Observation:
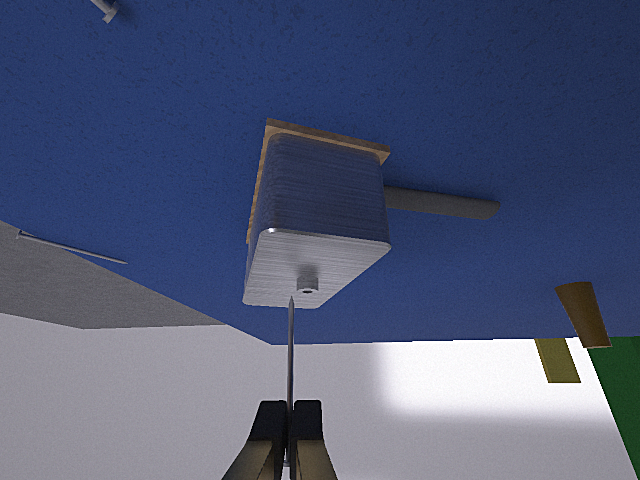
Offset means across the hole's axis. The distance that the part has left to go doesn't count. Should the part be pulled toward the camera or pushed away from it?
pulled
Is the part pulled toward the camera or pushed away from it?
pushed
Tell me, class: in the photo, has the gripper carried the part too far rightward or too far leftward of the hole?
It has carried it too far leftward.
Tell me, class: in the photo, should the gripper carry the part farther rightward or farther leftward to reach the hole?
It should carry it farther rightward.
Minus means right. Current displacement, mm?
6 mm
